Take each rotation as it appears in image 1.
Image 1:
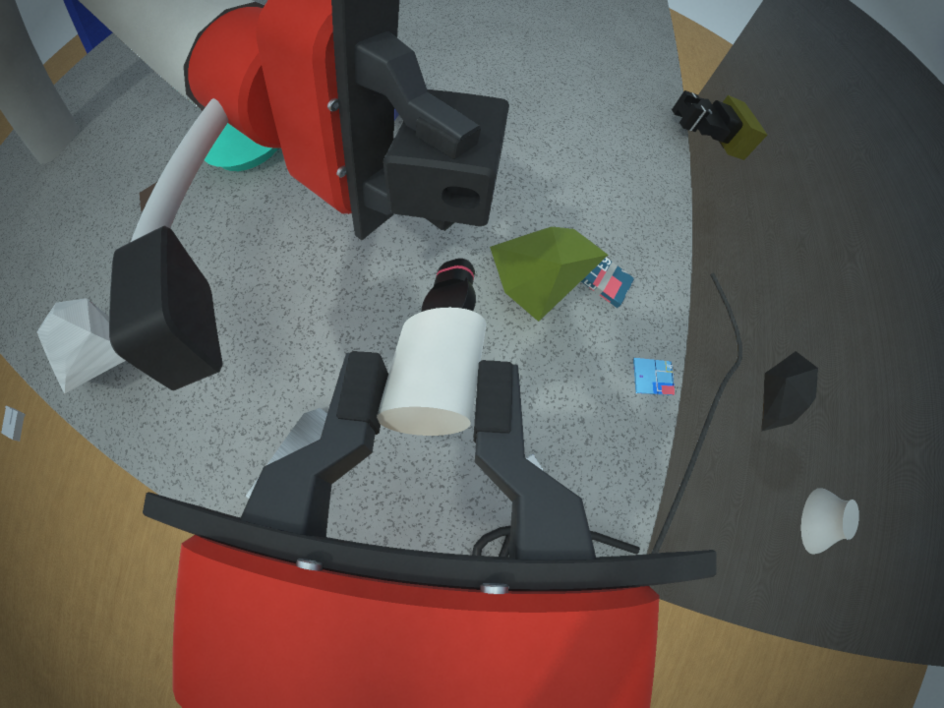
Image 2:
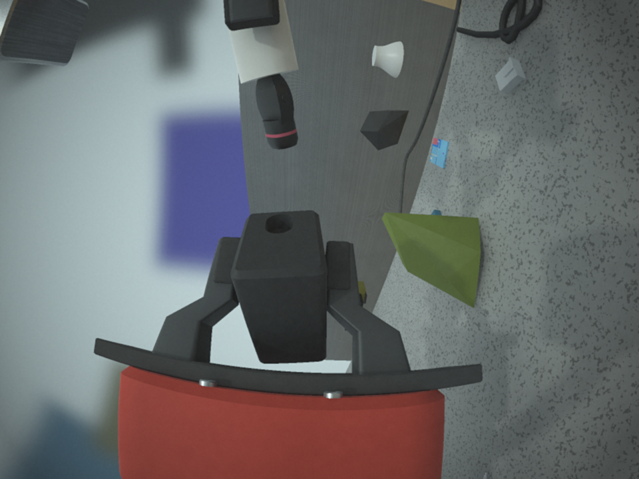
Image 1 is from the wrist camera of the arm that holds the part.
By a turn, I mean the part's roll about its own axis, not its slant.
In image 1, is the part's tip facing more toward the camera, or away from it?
Away
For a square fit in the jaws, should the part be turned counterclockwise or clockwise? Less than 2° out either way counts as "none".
Clockwise
